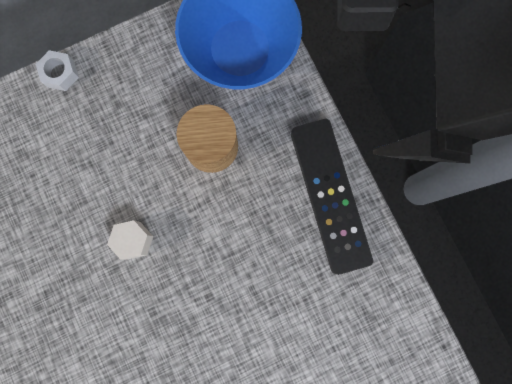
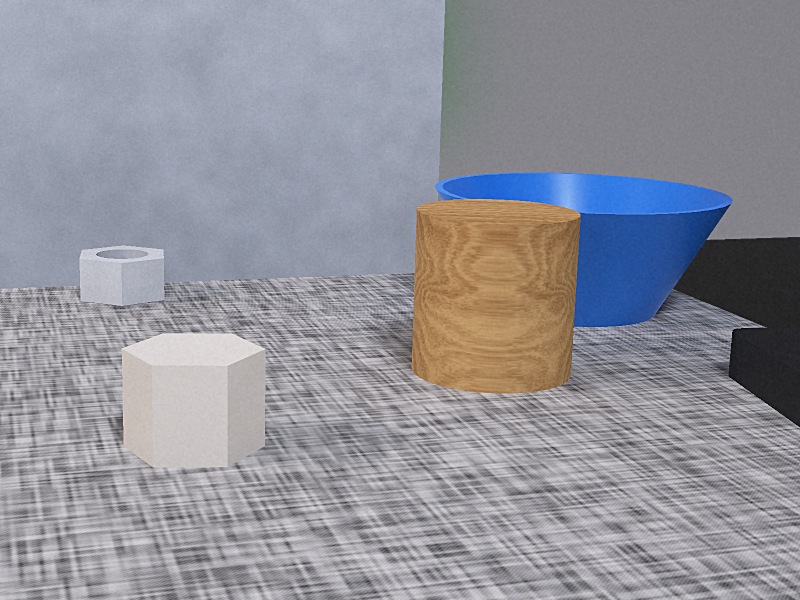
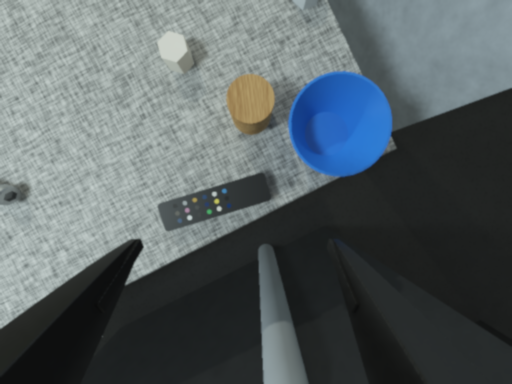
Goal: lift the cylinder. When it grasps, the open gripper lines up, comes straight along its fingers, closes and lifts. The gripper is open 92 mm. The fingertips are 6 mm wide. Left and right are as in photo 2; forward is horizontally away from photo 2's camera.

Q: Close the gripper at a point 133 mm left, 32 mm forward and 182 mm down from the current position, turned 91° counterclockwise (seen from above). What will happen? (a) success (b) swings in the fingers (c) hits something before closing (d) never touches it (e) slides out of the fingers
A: a
